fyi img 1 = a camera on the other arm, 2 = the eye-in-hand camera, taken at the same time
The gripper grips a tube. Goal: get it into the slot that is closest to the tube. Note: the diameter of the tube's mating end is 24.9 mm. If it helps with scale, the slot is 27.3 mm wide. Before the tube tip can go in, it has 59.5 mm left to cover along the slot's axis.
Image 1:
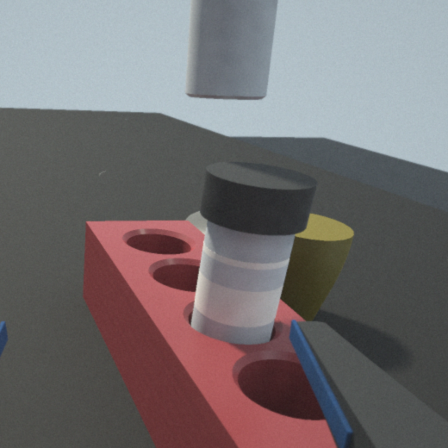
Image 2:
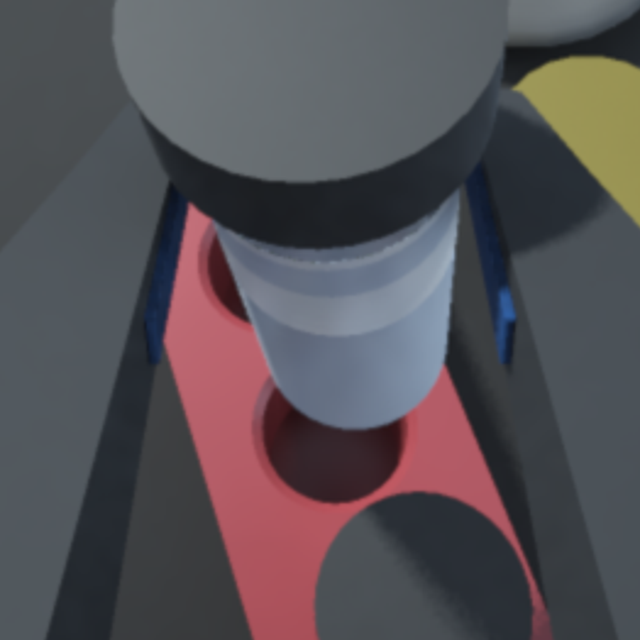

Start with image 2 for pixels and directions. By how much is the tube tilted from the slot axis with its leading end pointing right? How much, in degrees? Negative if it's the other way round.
4

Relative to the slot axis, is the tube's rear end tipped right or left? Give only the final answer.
Left

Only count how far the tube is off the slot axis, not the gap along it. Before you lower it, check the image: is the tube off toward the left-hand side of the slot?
No

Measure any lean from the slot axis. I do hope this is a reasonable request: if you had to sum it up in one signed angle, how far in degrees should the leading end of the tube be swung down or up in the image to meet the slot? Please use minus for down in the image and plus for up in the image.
+3°

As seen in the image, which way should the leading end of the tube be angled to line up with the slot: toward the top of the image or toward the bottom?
top

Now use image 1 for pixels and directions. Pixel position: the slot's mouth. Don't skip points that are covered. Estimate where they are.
(190,274)

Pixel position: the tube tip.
(225,97)

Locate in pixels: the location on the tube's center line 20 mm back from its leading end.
(231,23)

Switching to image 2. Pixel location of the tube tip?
(355,339)

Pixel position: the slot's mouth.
(334,425)

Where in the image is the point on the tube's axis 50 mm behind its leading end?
(332,178)

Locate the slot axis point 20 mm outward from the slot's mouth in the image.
(335,402)

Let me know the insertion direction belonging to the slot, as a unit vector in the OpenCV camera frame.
[0.02, 0.45, 0.89]

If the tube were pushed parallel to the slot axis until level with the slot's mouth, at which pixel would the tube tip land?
(349,424)

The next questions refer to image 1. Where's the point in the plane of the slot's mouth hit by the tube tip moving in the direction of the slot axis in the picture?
(197,274)
